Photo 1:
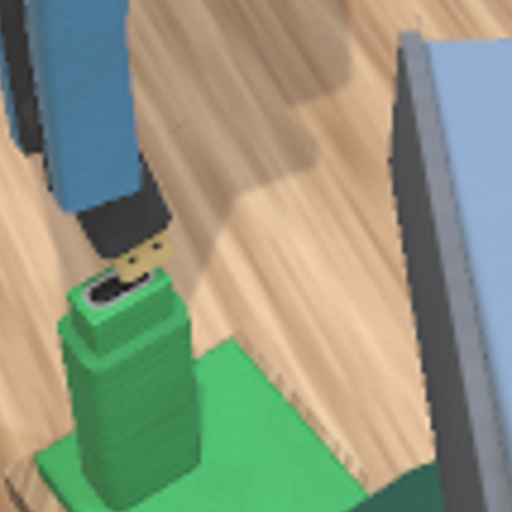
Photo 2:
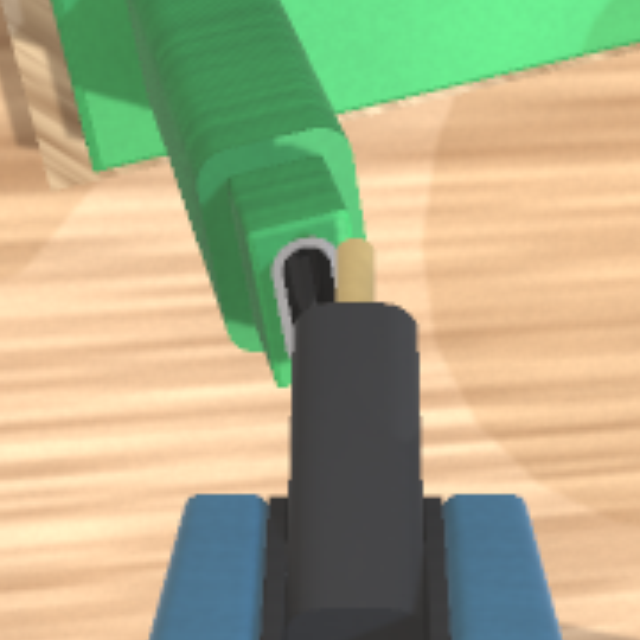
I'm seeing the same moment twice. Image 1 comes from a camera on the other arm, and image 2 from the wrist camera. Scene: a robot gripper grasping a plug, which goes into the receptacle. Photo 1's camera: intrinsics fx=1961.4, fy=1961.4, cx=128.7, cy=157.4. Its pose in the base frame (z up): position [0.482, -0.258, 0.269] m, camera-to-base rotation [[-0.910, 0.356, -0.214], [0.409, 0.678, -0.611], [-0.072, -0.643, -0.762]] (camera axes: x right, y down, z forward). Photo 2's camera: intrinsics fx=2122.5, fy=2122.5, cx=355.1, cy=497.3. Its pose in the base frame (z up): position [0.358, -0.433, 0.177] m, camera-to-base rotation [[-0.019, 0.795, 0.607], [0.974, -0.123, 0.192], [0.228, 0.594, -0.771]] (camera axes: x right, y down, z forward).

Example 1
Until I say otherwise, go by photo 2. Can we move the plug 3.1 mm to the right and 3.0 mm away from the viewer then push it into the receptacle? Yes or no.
No. That move goes the wrong way. Swing the plug's back end 16 degrees to the right and 7 degrees toward the viewer, pivoting on its tip. Roll it 7 degrees anticlockwise, as seen from its back end. Shift the plug 3.1 mm to the left and 3.0 mm away from the viewer. Then slide it straight in.
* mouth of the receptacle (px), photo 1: (119, 284)
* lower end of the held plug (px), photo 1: (149, 265)
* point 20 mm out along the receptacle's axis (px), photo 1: (106, 189)
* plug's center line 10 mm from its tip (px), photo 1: (123, 213)
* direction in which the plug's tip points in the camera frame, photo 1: [0.34, 0.69, 0.64]
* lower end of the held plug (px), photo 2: (355, 284)
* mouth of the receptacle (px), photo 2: (313, 304)
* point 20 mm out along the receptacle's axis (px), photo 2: (384, 480)
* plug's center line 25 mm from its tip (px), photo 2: (355, 587)
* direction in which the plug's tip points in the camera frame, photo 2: [0.00, -0.75, 0.66]
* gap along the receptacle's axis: 4.1 mm
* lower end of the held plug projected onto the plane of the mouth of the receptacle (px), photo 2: (341, 251)
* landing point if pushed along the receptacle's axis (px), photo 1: (151, 284)

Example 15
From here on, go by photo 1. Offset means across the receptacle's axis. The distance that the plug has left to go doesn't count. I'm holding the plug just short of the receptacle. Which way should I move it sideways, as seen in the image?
Left.

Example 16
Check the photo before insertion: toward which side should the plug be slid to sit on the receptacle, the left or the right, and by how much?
The left, 4.2 mm

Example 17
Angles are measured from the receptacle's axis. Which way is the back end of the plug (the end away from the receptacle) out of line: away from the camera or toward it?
Away from the camera
